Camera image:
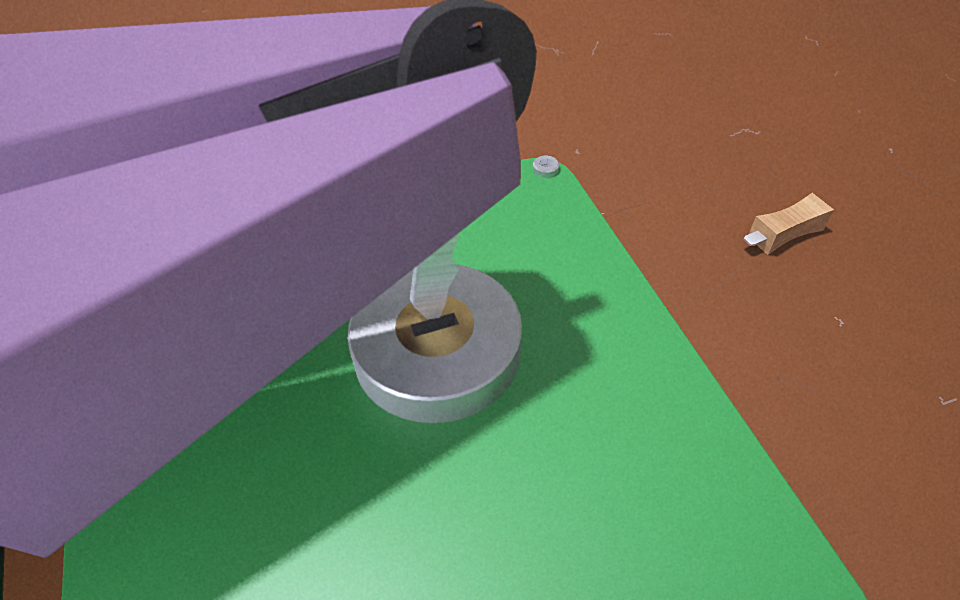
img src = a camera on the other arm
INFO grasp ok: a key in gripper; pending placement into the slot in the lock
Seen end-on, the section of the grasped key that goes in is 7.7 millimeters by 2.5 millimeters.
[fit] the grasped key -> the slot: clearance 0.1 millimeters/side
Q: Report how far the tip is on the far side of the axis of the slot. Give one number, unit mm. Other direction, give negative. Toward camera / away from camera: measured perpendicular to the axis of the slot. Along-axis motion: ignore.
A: 1.9

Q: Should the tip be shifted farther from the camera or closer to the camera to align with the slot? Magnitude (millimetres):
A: 1.9 mm closer

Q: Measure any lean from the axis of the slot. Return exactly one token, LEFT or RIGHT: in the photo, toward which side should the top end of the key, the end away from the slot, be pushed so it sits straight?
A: LEFT

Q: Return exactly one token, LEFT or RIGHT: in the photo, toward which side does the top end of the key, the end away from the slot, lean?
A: RIGHT

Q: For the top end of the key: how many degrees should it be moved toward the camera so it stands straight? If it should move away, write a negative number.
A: +12°

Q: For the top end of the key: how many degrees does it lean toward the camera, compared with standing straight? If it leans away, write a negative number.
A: -12°
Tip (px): x=431, y=314
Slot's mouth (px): x=434, y=324
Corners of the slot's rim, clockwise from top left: x=410, y=324, x=454, y=312, x=459, y=324, x=414, y=337
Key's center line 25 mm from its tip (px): x=450, y=185
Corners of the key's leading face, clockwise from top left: x=422, y=310, x=434, y=308, x=439, y=317, x=427, y=319
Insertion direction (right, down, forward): [0.02, 0.65, 0.76]

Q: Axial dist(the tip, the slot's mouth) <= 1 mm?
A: Yes
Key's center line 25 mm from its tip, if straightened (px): x=418, y=206
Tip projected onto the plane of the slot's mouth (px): x=431, y=316
